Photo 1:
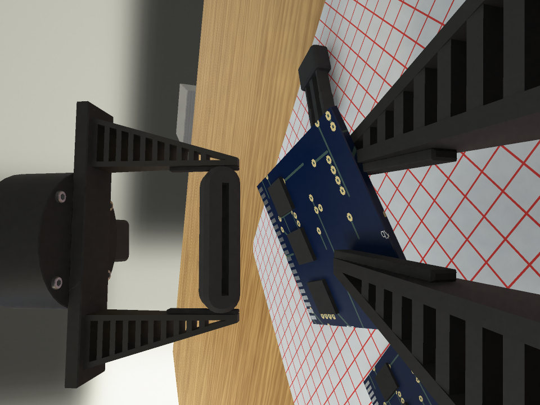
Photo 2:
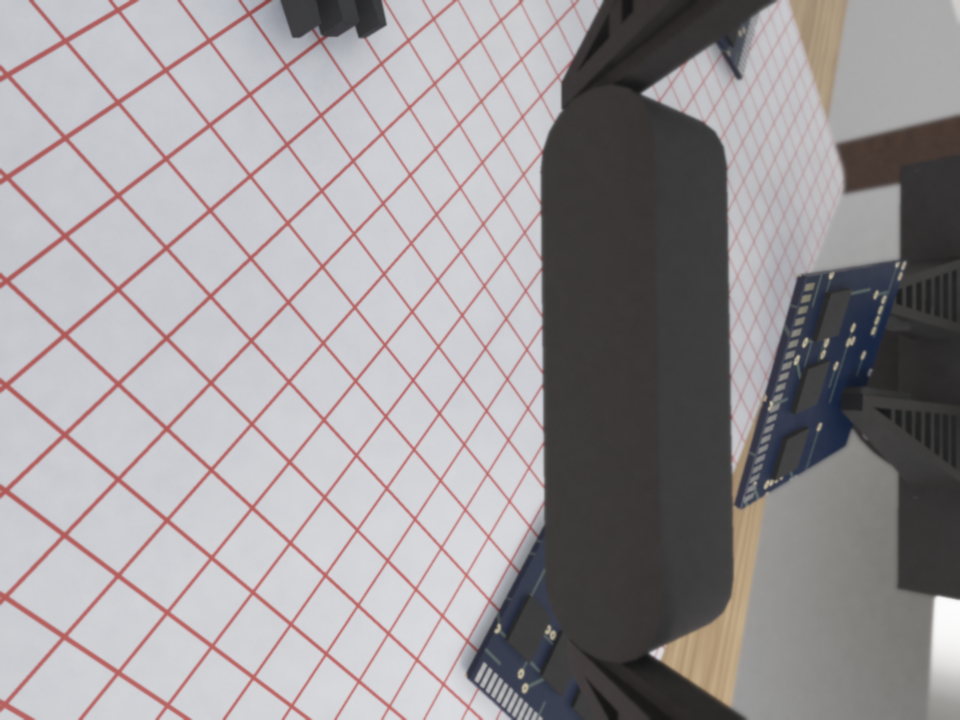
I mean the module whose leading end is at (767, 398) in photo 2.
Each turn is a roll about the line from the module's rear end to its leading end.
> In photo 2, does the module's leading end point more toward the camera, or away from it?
toward
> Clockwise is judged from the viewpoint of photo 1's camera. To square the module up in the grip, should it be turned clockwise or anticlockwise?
clockwise
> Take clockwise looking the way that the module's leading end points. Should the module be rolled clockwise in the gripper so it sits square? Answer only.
yes
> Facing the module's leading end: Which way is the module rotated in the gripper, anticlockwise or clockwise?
clockwise
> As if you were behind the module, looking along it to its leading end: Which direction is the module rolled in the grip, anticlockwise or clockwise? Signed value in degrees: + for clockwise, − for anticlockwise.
-20
